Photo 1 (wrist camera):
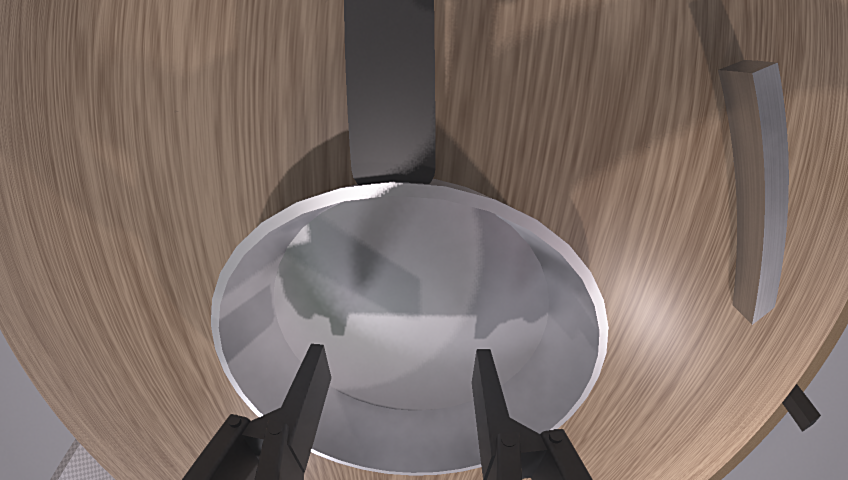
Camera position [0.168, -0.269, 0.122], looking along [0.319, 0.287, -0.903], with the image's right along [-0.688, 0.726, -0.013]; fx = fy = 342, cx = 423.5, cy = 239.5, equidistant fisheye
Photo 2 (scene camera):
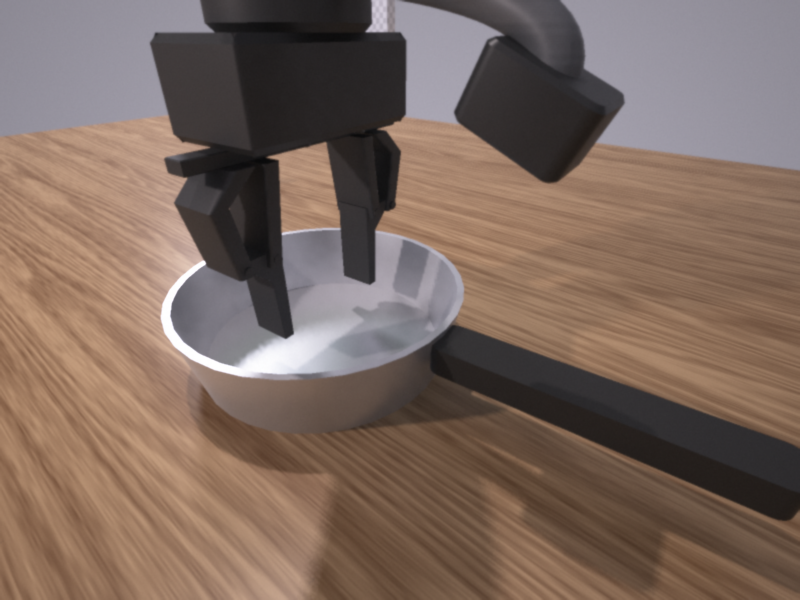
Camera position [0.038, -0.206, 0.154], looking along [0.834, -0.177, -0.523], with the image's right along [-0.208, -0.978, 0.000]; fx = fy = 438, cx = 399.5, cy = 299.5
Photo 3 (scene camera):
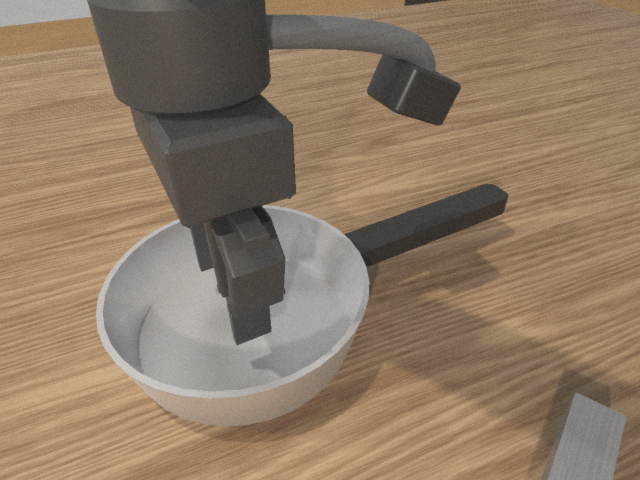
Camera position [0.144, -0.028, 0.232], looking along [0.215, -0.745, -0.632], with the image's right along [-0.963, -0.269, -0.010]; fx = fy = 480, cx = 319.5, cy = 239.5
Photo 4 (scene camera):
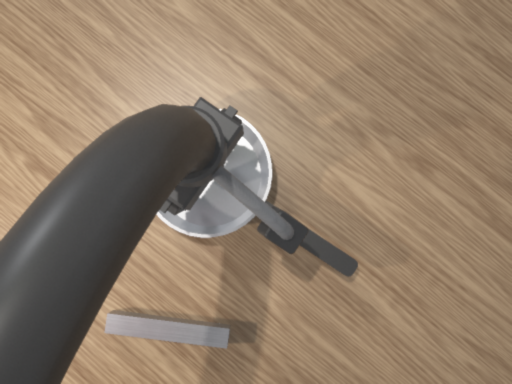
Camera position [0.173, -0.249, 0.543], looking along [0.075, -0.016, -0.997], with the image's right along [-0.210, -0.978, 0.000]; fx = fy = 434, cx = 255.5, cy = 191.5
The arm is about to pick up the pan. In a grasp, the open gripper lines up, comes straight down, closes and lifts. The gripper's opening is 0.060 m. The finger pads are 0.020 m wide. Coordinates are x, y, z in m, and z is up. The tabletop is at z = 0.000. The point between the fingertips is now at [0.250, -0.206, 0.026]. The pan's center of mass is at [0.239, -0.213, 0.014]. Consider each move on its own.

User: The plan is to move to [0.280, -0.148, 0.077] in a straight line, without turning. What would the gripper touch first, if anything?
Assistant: Nothing

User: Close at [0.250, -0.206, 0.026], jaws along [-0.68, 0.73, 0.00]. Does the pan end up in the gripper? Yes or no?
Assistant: No

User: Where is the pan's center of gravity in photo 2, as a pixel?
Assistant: [337, 329]

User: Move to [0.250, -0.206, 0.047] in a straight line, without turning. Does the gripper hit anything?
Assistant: No
